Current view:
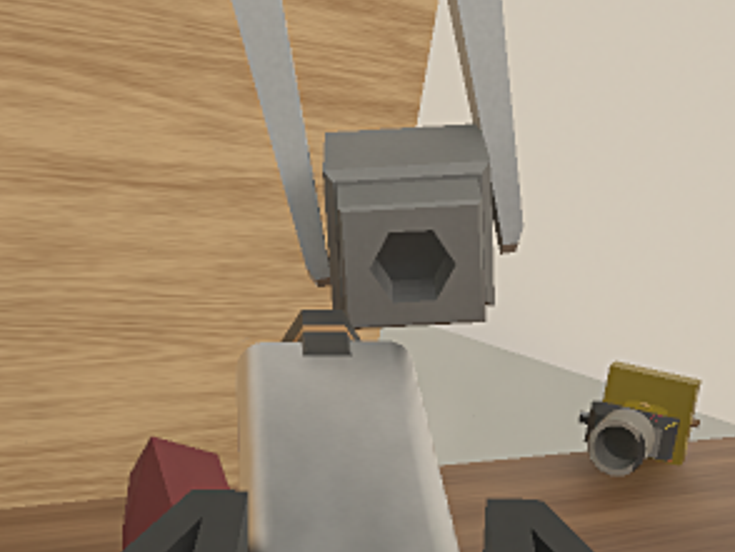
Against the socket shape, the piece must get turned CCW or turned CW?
CCW

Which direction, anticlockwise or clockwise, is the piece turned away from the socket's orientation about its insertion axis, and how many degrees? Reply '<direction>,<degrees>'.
clockwise,4.8

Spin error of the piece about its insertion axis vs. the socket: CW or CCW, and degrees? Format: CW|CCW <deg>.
CW 4.8

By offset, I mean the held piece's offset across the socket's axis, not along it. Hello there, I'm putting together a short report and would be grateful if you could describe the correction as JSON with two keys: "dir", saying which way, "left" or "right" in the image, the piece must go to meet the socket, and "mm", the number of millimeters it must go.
{"dir": "right", "mm": 9.3}

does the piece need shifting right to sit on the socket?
yes

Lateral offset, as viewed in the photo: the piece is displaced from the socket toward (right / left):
Left

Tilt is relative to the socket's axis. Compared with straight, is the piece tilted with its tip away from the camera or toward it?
It's tilted with its tip toward the camera.

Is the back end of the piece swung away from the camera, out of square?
Yes

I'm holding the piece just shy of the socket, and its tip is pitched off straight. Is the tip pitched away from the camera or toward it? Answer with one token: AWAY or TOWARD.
TOWARD

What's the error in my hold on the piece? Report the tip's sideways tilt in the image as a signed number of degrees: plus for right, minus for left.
-4.5°

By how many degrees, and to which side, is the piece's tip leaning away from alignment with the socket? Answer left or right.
4.5 degrees, left

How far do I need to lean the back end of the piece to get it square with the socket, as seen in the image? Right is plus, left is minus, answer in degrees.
-4.5°

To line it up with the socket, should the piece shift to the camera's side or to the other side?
the camera's side
